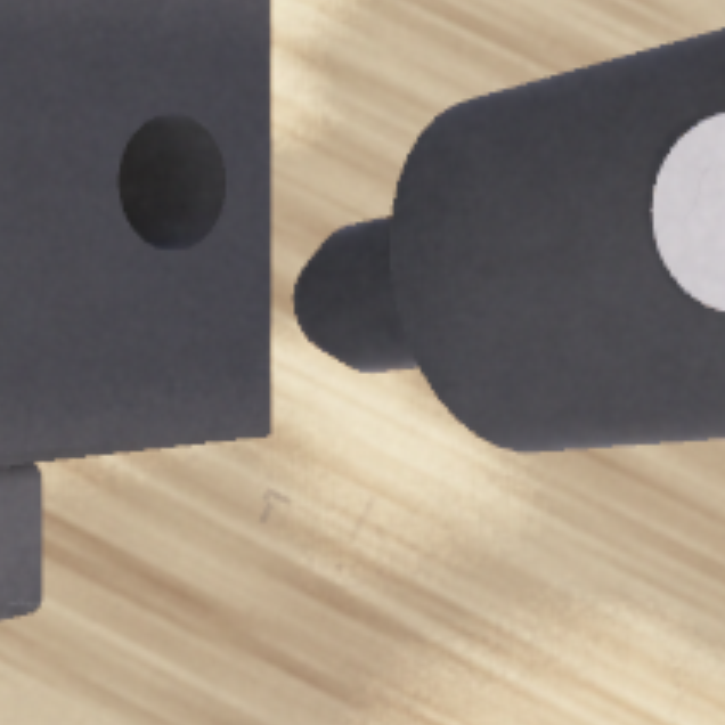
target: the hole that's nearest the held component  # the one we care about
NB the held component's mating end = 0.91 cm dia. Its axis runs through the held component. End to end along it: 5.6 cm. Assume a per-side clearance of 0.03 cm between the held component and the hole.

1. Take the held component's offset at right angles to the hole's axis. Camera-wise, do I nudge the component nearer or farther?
farther
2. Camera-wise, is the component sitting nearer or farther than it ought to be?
nearer
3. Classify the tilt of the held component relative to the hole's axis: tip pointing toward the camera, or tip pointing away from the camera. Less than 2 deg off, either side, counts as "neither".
neither
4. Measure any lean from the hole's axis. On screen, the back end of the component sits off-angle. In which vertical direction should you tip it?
Down
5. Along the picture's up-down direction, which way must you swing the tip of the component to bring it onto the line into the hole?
Upward
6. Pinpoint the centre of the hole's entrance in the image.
[173, 182]
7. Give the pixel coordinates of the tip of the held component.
[328, 304]
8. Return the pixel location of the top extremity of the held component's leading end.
[324, 257]
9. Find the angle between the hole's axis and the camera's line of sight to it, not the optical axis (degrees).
38.4 deg
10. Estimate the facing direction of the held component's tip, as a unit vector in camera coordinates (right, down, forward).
[-0.63, 0.17, 0.76]
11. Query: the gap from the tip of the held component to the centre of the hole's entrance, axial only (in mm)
18.4 mm
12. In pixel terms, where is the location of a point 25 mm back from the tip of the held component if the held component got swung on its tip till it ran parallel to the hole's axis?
[673, 327]
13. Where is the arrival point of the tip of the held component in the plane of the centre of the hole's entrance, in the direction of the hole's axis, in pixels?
[146, 292]
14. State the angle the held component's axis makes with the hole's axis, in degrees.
9.7 deg
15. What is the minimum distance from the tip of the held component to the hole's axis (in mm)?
8.1 mm
